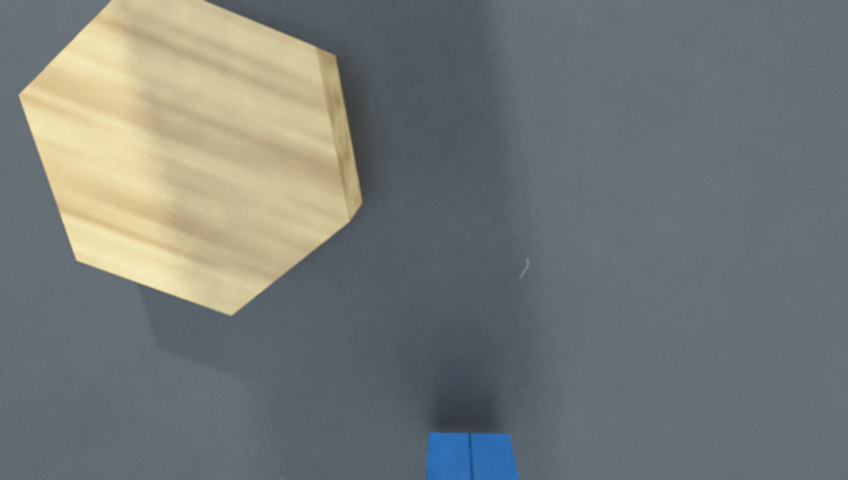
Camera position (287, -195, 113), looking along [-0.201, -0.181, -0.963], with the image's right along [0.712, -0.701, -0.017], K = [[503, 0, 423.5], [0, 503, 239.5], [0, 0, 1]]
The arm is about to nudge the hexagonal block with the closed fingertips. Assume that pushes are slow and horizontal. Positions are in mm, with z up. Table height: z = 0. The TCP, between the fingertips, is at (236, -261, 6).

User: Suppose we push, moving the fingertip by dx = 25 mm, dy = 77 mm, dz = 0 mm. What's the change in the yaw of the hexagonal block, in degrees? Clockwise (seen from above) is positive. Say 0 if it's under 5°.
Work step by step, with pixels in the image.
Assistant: The push goes from (468, 446) to (305, 151).
In the image, it goes mostly up.
The center of mass is at (209, 154). Projected to the push's height, it's at (216, 153).
The push's line passes right of the center of mass.
Pushing up, right of the center of mass, turns it counterclockwise.
Answer: -23

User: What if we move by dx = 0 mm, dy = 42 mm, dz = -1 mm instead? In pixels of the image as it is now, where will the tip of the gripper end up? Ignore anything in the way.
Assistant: (344, 332)
